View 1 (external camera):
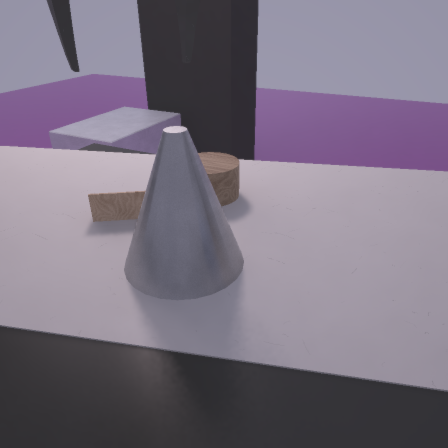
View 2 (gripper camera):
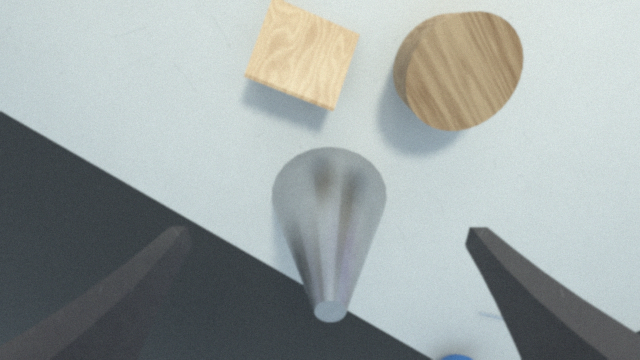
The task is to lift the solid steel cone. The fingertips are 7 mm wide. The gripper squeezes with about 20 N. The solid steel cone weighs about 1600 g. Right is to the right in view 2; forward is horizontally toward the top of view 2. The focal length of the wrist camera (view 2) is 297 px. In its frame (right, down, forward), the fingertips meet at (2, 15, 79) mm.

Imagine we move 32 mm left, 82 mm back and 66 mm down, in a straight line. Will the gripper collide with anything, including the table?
Yes.

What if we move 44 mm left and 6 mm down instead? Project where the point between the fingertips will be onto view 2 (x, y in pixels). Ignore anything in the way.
(173, 220)
